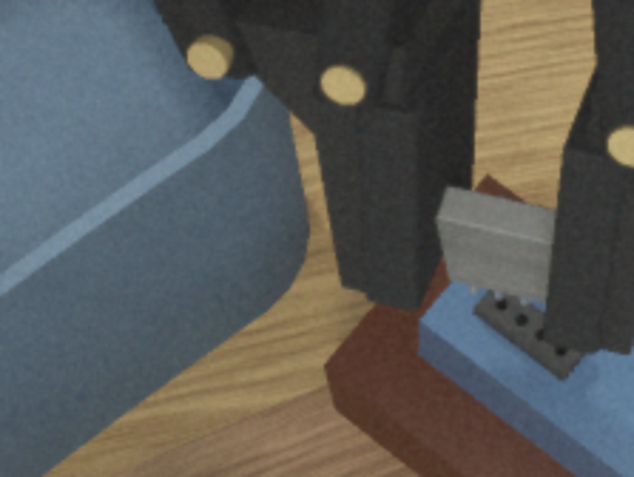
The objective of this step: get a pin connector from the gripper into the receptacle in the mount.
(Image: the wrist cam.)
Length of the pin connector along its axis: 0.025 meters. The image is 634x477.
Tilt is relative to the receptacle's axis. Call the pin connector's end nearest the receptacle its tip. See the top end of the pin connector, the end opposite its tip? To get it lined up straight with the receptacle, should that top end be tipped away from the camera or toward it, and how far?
Toward the camera, 3 degrees.
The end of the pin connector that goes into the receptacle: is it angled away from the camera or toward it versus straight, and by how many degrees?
Toward the camera, 3°
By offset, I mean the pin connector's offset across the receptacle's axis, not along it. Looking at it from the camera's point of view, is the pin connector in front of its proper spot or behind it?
behind
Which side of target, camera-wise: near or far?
Far.
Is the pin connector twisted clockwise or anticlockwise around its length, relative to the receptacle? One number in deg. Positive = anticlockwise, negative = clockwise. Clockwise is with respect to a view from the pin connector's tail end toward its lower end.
22
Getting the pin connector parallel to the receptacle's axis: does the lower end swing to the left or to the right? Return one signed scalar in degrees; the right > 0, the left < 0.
-8
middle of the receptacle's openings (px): (531, 327)
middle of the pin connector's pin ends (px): (512, 297)
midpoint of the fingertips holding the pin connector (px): (505, 260)
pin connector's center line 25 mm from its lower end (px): (503, 214)
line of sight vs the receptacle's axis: 17°
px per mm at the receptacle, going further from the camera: 6.9
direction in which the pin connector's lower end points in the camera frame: [-0.01, 0.28, 0.96]
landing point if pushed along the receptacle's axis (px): (508, 312)
